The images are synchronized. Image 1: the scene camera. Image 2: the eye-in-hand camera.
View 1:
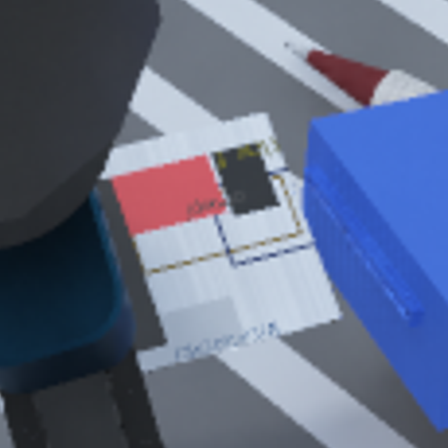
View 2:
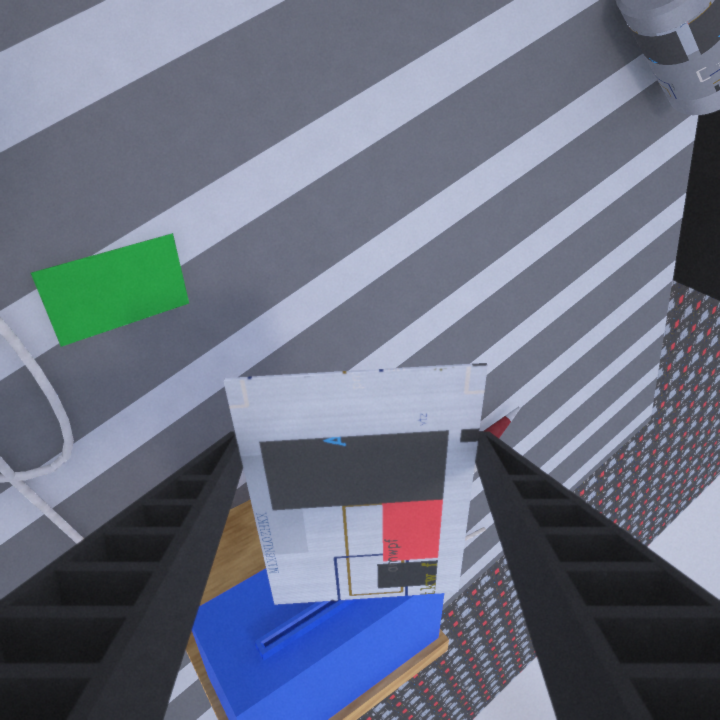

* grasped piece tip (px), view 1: (303, 213)
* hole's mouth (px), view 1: (355, 245)
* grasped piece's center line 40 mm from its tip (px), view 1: (151, 252)
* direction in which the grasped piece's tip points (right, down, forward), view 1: [0.91, -0.21, 0.37]
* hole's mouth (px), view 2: (339, 596)
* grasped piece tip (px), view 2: (366, 597)
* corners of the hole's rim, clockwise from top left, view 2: (266, 640), (402, 554), (404, 556), (268, 644)
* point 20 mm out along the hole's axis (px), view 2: (337, 559)
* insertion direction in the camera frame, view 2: [0.01, 0.79, 0.61]
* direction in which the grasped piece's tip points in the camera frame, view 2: [0.03, 0.79, 0.62]
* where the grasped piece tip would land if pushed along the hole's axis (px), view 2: (366, 622)
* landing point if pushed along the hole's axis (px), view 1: (356, 201)
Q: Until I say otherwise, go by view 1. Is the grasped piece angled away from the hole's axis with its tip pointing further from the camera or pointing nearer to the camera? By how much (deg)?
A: further, 1.0°
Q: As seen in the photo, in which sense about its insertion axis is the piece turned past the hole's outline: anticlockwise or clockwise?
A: clockwise
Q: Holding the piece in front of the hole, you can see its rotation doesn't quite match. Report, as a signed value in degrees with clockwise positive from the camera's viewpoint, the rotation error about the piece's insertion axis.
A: +31.7 degrees
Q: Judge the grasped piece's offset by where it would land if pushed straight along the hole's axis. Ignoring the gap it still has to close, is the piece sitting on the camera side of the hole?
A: Yes
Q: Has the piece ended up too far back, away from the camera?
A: No
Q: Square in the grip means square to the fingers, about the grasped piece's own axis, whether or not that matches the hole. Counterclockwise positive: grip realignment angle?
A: -3.1°
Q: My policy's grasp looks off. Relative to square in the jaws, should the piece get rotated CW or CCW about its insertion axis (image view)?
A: CW
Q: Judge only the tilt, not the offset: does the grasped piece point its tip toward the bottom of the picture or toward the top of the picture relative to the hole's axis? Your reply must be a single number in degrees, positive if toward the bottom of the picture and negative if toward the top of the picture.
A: -0.9
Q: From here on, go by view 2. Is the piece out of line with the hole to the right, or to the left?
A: right
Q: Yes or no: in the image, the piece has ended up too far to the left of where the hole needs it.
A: No
